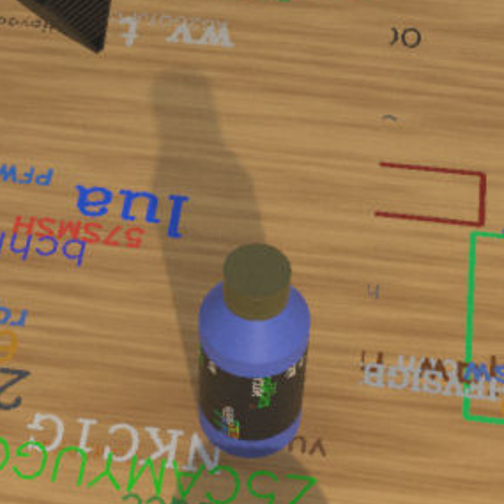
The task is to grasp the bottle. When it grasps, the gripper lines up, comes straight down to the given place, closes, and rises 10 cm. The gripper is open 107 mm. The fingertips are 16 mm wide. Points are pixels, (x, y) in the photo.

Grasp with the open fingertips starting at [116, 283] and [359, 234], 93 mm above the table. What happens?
It slips out as the fingers close.
